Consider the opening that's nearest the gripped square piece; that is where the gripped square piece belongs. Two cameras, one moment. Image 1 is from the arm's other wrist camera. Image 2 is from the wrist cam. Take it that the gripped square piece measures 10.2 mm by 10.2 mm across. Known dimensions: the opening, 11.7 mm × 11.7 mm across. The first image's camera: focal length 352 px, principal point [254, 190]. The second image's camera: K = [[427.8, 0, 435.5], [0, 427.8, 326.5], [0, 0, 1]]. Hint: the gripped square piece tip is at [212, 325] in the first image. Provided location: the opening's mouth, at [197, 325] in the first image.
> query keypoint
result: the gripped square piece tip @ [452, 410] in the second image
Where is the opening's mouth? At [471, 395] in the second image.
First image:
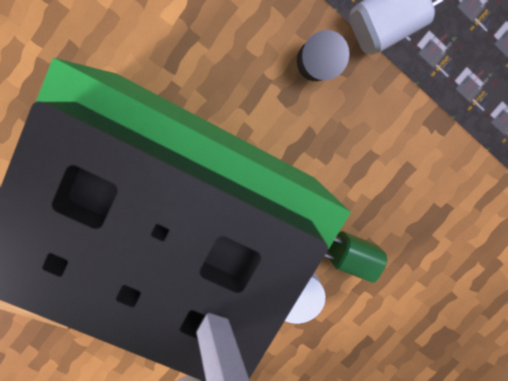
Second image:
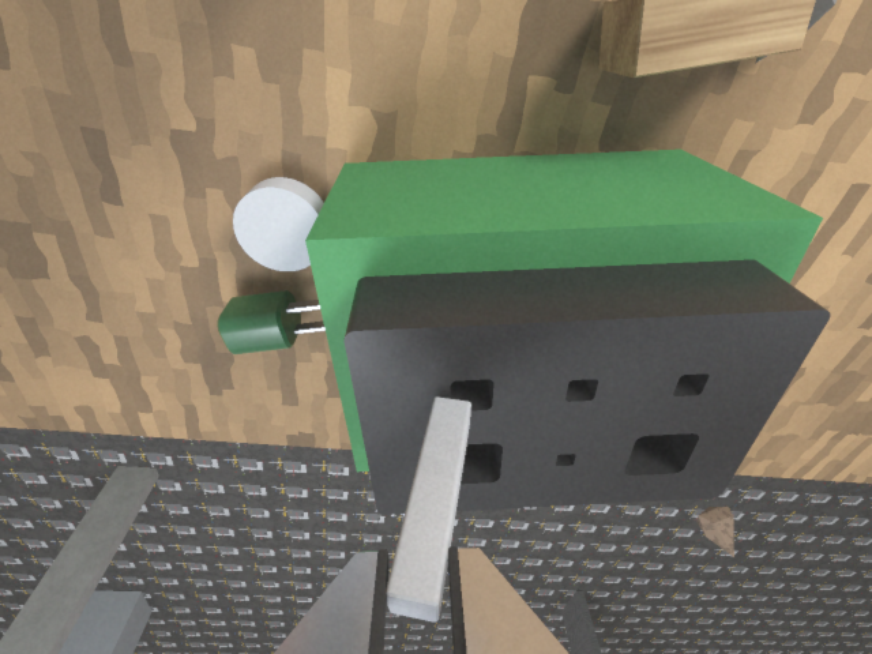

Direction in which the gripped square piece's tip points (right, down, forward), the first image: [-0.28, -0.27, 0.92]

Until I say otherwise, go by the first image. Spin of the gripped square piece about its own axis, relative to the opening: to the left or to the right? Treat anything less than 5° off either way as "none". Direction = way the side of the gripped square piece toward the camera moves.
none

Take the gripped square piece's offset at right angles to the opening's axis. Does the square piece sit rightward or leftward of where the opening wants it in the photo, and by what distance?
Rightward, 6.4 mm

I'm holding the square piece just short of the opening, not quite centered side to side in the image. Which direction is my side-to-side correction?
Leftward.
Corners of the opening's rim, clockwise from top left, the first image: [190, 308], [215, 319], [203, 341], [178, 331]
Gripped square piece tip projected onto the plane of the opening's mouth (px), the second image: [452, 406]
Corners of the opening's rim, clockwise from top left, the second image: [450, 381], [494, 379], [492, 409], [450, 411]
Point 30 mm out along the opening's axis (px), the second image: [486, 493]

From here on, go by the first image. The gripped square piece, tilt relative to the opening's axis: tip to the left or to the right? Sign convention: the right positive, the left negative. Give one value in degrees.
-14

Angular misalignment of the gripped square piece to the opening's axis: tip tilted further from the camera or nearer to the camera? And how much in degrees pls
0°
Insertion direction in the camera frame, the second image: [-0.04, -0.58, 0.81]
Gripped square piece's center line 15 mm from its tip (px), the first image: [219, 351]
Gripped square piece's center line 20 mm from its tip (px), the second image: [439, 474]
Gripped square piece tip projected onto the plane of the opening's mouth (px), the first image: [212, 323]
